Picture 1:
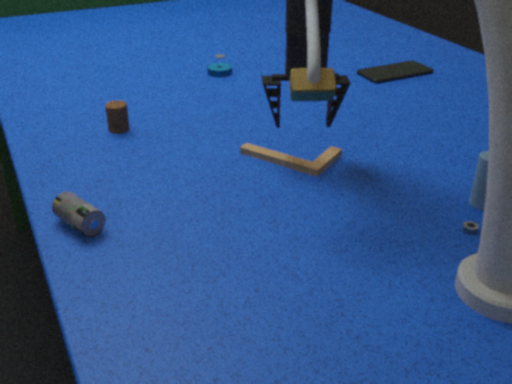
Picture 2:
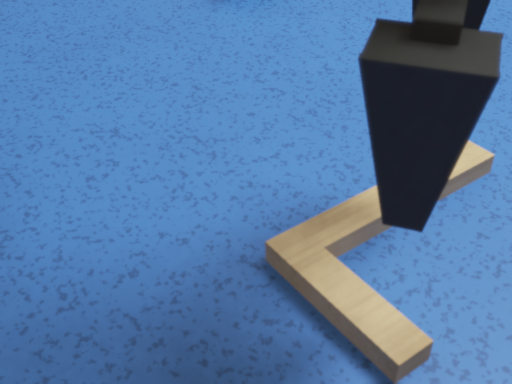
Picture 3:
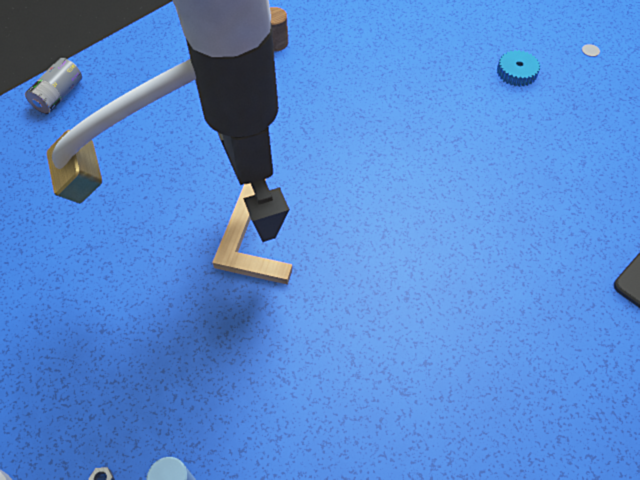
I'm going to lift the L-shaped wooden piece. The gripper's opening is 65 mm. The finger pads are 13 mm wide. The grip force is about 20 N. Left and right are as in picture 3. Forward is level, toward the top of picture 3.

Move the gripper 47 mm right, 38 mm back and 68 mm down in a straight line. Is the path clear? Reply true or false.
false
